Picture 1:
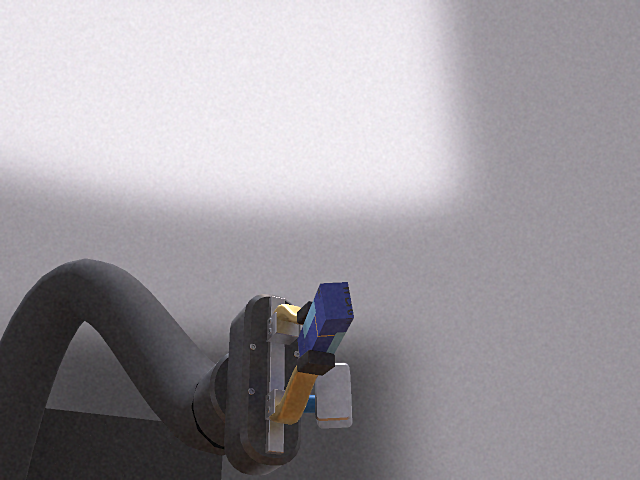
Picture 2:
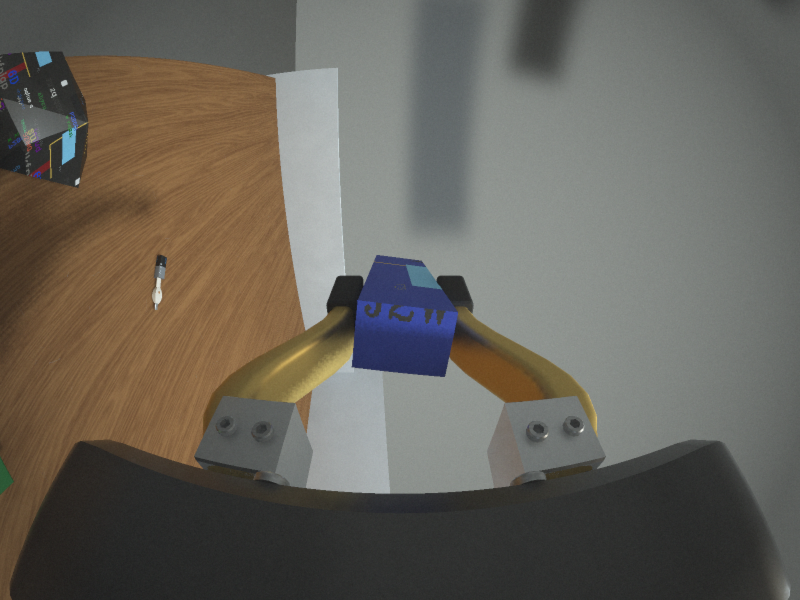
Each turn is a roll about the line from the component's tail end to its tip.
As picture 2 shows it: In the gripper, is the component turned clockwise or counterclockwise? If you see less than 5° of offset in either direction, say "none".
clockwise
